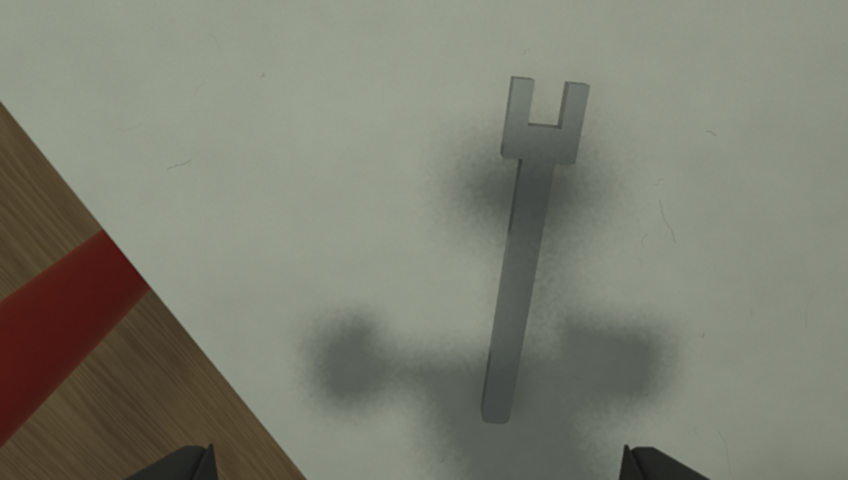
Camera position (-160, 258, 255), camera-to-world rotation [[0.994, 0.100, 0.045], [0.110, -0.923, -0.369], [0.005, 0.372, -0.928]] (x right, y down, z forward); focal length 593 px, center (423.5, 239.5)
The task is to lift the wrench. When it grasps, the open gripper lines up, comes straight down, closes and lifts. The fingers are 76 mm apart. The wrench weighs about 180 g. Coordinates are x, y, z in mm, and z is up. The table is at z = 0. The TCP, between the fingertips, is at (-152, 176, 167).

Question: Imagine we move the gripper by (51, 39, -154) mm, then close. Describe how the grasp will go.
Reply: The fingers miss it, and close on air.
